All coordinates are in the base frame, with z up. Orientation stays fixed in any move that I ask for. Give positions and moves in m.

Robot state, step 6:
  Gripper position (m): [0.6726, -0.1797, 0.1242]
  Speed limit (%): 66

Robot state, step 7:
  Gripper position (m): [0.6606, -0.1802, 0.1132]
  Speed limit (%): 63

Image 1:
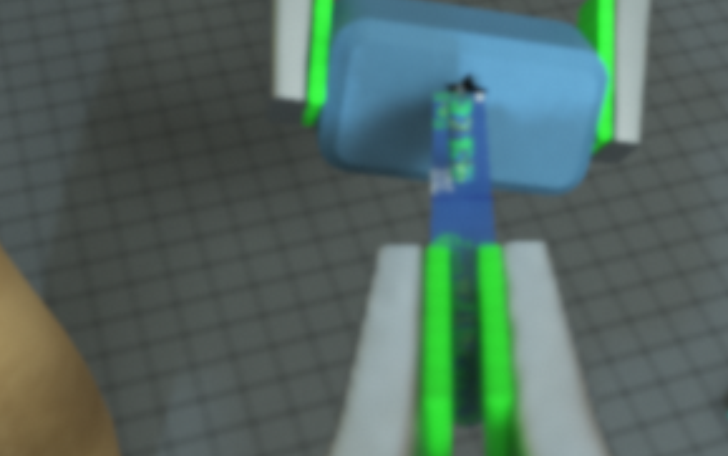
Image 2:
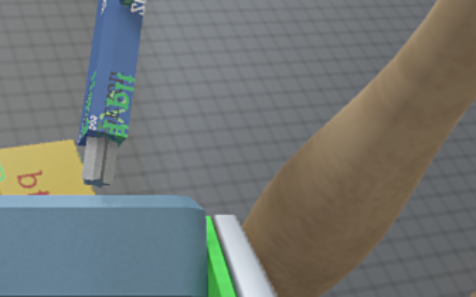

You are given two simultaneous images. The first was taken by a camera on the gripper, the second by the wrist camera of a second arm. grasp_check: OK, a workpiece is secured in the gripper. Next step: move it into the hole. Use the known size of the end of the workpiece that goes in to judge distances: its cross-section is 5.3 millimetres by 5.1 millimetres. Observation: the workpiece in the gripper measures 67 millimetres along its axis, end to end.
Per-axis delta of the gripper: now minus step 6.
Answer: [-0.0120, -0.0005, -0.0110]
